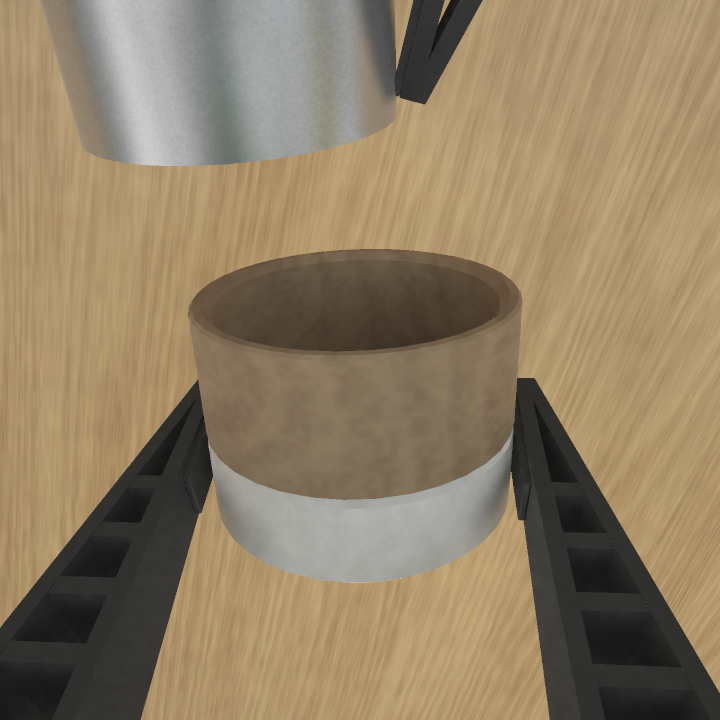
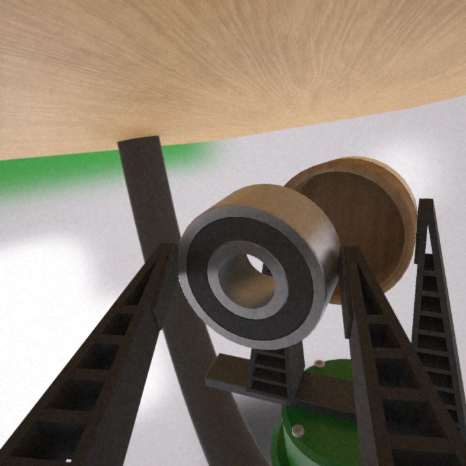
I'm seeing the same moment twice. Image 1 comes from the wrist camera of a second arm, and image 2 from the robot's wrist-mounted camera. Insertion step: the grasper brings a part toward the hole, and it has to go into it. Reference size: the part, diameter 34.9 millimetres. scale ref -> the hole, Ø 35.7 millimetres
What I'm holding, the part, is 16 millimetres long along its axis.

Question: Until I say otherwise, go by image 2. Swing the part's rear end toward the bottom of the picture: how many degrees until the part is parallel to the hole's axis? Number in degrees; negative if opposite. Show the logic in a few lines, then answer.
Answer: Leading end at [270, 252]
10 mm back along its center line: [255, 270]
If it were straight, that would be at [255, 264]
The difference has a component of 6.2 px toward the bottom of the picture
At about 4.21 px/mm, that's 6.2 / 4.21 = 1.5 mm
Its rear end leans asin(1.5 / 10) = 9° that way, so its leading end points toward the top of the picture
Final answer: -9
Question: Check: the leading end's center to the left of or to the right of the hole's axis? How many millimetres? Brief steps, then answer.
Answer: Leading end at [270, 252], hole at [335, 236]
Gap along the axis ≈ 20.3 mm
Pushed straight in, it lands at [294, 234]
Its miss has a component of 41.4 px to the left
Scale that way ≈ 3.5 px/mm
Offset = 41.4 / 3.5 = 11.8 mm
Final answer: 11.8 mm left
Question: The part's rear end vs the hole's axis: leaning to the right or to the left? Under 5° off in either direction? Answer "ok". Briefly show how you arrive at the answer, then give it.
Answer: Leading end at [270, 252]
10 mm back along its center line: [255, 270]
If it were straight, that would be at [255, 264]
The difference has a component of 0.2 px to the left
At about 4.16 px/mm, that's 0.2 / 4.16 = 0.0 mm
Its rear end leans asin(0.0 / 10) = 0° that way
Final answer: ok
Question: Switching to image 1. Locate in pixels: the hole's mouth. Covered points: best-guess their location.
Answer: [354, 290]
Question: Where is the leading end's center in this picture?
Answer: [243, 120]
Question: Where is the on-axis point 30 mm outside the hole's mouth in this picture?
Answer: [343, 19]
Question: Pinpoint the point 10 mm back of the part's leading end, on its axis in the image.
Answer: [228, 21]
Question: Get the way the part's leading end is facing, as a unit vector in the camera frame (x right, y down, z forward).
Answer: [0.06, 0.84, 0.54]
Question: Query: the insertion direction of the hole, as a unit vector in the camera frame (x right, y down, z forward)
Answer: [0.04, 0.91, 0.41]
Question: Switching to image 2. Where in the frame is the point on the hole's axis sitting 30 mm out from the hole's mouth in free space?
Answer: [307, 268]
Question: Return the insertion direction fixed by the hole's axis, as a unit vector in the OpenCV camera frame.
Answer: [0.41, -0.22, 0.89]
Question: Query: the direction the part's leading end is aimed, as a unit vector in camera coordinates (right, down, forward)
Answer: [0.41, -0.36, 0.84]
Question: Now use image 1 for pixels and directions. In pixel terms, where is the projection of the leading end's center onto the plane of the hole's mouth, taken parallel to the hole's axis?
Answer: [261, 291]
